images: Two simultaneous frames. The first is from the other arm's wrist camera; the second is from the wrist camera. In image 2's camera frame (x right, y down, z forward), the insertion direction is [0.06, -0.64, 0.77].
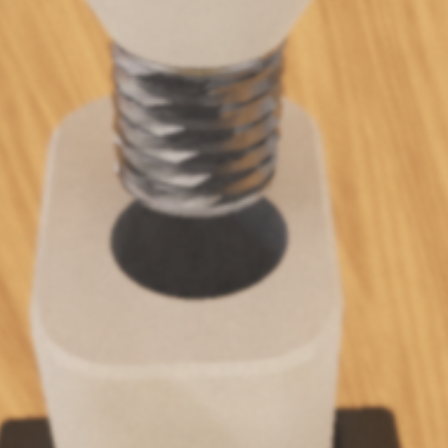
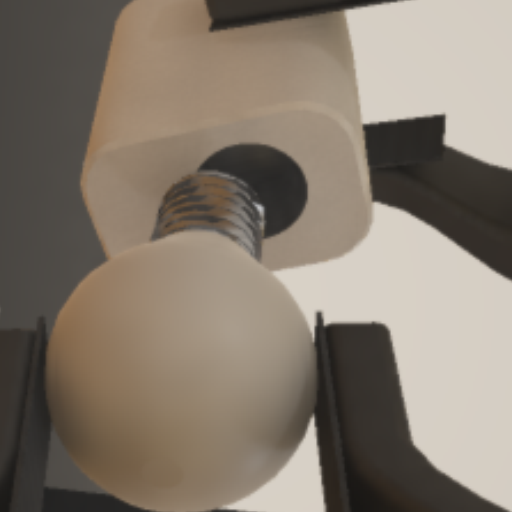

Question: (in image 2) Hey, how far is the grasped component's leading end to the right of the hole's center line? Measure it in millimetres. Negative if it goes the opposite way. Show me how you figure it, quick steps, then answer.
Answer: Leading end at (212, 214), hole at (249, 193)
Gap along the axis ≈ 3.1 mm
Pushed straight in, it lands at (213, 200)
Its miss has a component of 36.0 px to the left
Scale that way ≈ 7.7 px/mm
Offset = 36.0 / 7.7 = 4.7 mm
=> -4.7
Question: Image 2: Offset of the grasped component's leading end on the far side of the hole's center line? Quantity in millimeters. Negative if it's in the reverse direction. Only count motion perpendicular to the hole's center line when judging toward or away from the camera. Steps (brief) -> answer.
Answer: Image 2: leading end at (212, 214), hole at (249, 193)
Image 1: leading end at (196, 170), hole at (199, 236)
Let g be the gap along the axis, d the offset away from image 2's camera, and s the offset to the right in image 2
s ≈ -4.7 mm
In image 2 it looks 2.7 mm out along the axis: 0.56 g + 0.83 d + 0.02 s = 2.7
In image 1 it looks 0.0 mm across the axis (right is positive): -0.96 d - 0.29 s = 0.0
Solving: g = 2.9 mm, d = 1.4 mm
=> 1.4
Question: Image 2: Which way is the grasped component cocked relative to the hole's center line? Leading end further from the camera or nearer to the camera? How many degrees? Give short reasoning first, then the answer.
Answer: Leading end at (212, 214)
30 mm back along its center line: (182, 367)
If it were straight, that would be at (202, 373)
The difference has a component of 5.2 px nearer to the camera
At about 6.8 px/mm, that's 5.2 / 6.8 = 0.8 mm
Its tail end leans asin(0.8 / 30) = 2° that way, so its leading end points further from the camera
=> 2° further
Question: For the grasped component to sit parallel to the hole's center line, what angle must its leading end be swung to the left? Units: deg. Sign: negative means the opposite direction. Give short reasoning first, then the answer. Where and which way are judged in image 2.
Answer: Leading end at (212, 214)
30 mm back along its center line: (182, 367)
If it were straight, that would be at (202, 373)
The difference has a component of 19.7 px to the left
At about 9.26 px/mm, that's 19.7 / 9.26 = 2.1 mm
Its tail end leans asin(2.1 / 30) = 4° that way, so its leading end points to the right
=> 4
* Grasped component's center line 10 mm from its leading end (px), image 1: (197, 66)
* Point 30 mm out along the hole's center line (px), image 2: (246, 347)
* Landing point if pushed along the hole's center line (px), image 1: (197, 198)
